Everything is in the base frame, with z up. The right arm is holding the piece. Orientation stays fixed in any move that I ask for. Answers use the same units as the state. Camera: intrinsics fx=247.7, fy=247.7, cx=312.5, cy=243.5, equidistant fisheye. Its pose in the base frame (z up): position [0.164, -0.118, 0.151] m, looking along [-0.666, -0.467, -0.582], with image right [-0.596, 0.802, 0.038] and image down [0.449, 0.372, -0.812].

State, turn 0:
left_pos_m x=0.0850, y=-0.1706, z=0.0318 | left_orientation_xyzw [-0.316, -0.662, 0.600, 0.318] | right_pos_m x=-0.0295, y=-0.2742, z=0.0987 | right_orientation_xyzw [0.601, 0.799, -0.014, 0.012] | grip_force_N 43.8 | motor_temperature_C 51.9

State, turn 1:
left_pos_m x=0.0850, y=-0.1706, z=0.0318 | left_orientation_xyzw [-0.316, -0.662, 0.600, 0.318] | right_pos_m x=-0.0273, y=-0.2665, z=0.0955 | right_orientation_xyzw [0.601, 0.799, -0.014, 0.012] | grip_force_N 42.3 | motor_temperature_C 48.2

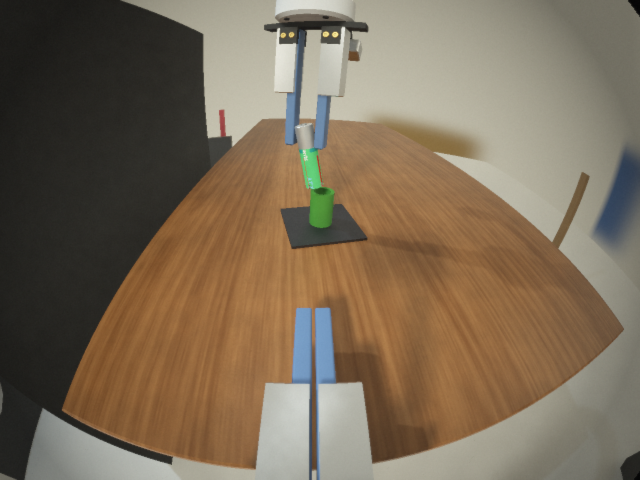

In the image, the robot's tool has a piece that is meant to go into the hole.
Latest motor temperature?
48.2 C
